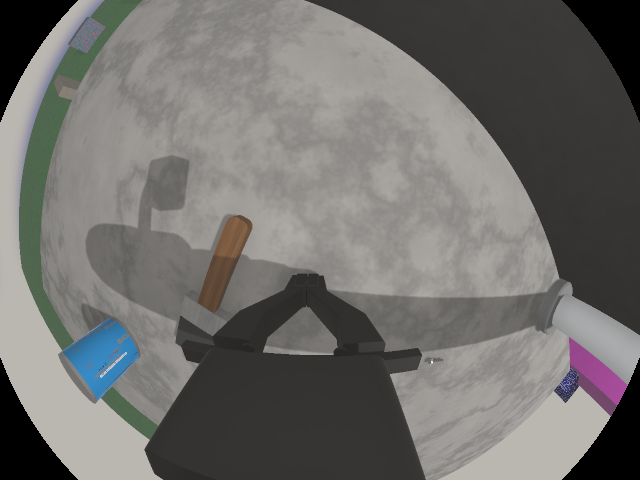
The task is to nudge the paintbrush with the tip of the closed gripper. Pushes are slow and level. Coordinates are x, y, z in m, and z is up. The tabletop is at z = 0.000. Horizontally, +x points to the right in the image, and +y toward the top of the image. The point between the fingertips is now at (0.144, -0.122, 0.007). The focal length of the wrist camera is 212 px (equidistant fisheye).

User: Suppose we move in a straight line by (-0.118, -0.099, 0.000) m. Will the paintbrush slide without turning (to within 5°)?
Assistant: No

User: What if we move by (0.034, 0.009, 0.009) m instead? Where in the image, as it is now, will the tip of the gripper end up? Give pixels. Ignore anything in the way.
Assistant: (354, 275)

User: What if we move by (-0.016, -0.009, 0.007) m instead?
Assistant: (287, 296)

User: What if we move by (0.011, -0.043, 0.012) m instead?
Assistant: (322, 338)
